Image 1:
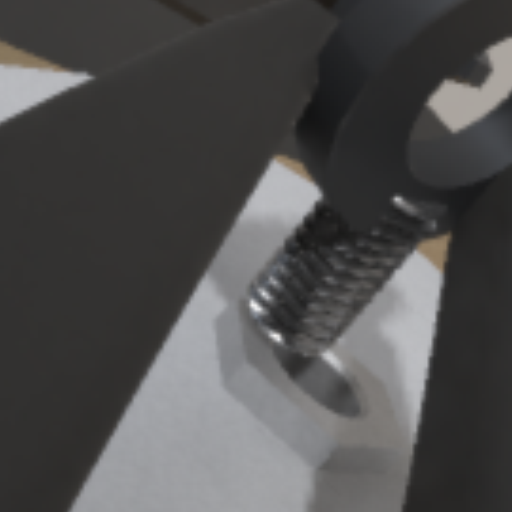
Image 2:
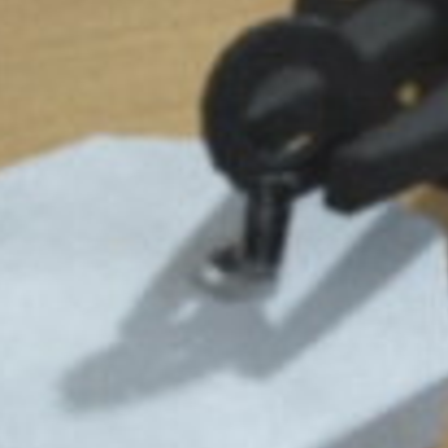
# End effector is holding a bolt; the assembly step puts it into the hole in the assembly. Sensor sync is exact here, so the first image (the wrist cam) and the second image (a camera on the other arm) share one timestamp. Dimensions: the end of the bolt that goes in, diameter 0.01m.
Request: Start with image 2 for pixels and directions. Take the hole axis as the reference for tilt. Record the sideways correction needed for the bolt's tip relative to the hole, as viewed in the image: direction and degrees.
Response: Right, 7°
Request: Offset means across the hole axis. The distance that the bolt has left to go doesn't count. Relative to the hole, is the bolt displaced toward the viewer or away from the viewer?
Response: Toward the viewer
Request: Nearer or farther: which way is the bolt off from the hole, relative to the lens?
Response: Nearer
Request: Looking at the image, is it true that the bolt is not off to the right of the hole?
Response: No
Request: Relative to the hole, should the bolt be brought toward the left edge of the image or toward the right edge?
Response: It should be brought toward the left edge.
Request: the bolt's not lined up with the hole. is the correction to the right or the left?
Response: to the left
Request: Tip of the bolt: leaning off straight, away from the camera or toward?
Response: Toward
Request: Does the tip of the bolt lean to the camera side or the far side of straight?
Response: It leans to the camera side, by 7°.
